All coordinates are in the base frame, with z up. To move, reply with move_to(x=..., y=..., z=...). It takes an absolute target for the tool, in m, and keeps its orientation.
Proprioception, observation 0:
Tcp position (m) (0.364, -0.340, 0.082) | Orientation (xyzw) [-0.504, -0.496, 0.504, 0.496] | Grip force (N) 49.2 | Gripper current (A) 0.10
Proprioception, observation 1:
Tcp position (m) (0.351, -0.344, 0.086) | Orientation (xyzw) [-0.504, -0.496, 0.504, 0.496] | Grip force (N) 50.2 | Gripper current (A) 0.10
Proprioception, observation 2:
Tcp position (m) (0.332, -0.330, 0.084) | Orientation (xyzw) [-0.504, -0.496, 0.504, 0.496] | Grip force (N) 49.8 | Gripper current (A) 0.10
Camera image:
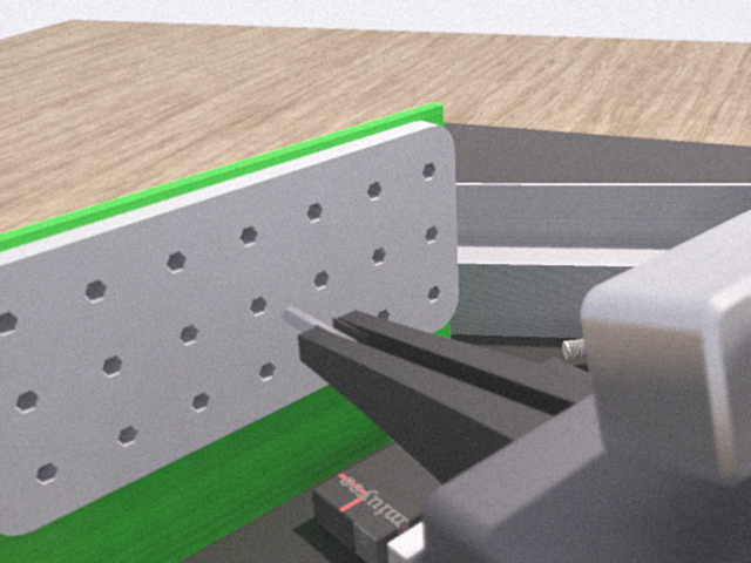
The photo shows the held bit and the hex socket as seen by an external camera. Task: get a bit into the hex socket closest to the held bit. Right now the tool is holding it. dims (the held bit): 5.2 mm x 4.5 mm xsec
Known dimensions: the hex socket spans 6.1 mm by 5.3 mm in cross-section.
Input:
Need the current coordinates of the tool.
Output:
(0.332, -0.330, 0.084)
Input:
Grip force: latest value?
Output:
49.8 N
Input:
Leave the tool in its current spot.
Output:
move_to(x=0.332, y=-0.330, z=0.084)
